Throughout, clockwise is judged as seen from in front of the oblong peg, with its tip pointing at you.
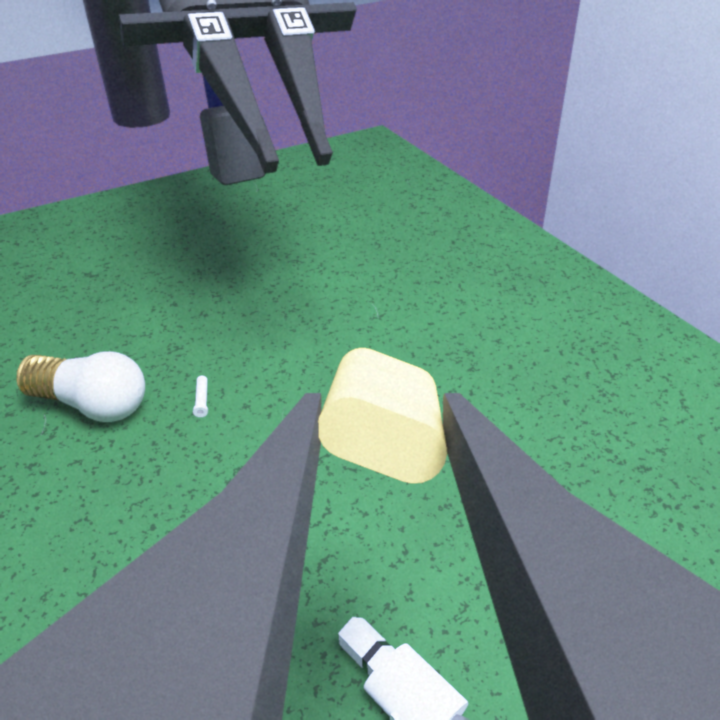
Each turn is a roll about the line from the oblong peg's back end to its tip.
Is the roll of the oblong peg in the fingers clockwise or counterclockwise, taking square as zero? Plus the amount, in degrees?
Counterclockwise, 21 deg

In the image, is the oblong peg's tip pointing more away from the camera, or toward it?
Away
